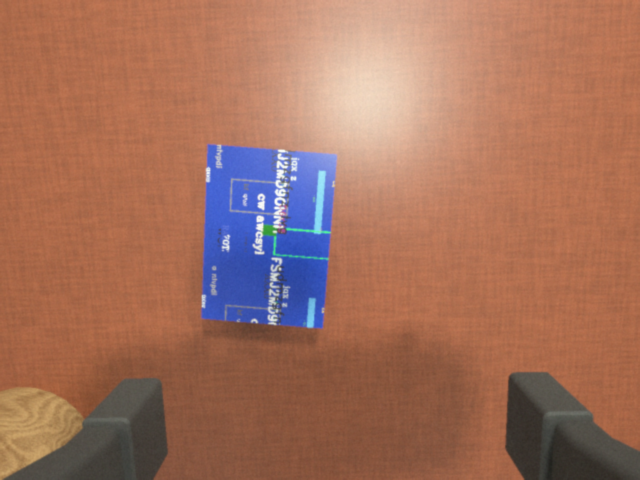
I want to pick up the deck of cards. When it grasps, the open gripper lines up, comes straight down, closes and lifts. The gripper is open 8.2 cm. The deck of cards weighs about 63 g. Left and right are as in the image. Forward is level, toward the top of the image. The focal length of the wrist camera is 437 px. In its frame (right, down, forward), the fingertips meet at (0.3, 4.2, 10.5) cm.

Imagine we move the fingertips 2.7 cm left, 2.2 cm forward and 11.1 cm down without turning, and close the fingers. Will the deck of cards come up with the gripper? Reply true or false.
true

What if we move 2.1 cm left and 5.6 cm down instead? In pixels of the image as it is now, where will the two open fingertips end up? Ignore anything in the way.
(164, 331) and (386, 327)

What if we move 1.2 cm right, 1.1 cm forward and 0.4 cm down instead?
(215, 367) and (550, 361)
